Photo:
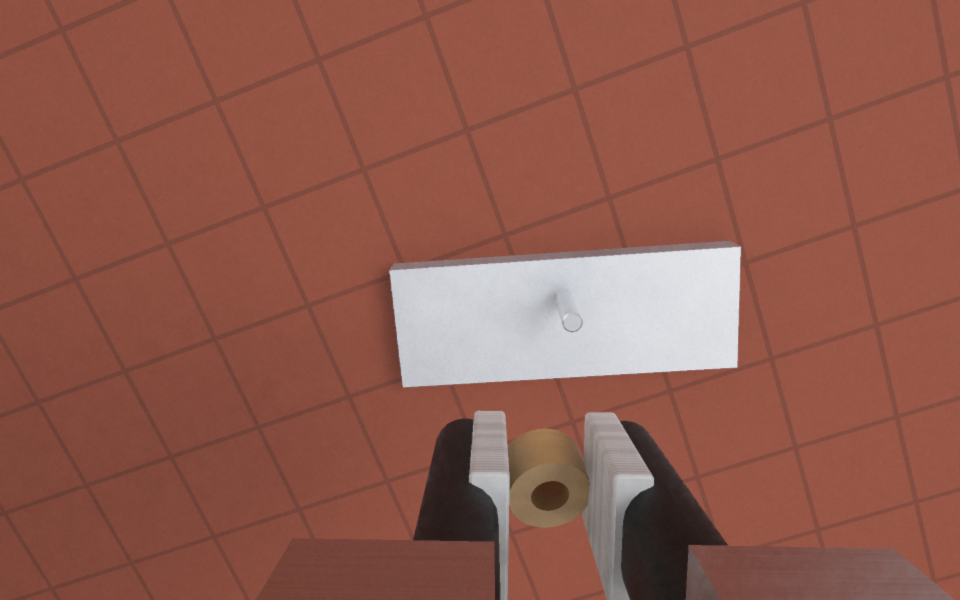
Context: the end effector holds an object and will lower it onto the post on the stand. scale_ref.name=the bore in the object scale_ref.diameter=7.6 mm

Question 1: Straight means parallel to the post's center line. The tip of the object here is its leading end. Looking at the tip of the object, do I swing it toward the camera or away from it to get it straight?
Away
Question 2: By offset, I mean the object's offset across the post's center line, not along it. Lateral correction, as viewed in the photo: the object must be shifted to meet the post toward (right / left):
Right
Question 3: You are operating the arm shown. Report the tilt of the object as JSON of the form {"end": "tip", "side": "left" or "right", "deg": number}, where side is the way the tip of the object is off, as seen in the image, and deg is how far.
{"end": "tip", "side": "left", "deg": 4}
